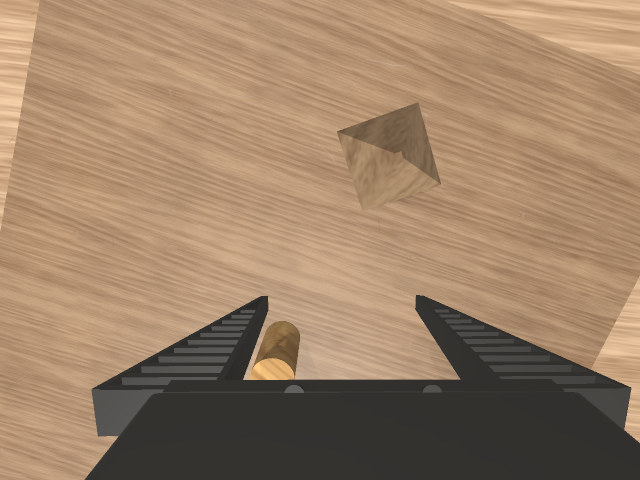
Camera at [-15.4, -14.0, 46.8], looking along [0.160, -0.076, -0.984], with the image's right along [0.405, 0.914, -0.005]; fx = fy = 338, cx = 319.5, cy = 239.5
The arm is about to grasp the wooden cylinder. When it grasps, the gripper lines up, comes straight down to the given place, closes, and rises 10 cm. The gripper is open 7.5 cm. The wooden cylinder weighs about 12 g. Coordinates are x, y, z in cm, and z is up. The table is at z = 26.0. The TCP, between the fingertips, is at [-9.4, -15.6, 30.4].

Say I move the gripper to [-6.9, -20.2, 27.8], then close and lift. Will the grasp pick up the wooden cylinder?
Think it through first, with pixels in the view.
Open fingertips: [224, 351] and [347, 351]
Their height above the table: 1.8 cm
Way in: clear.
The fingers overlap it by 2.9 cm from their tips.
Width at the pads: 2.3 cm
Once gripped, the pads press on it head-on.
Weight: about 12 g
Center of mass: [277, 355], 0.0 cm horizontally from the middle of where it's gripped
The pads can hold that.
Answer: Yes
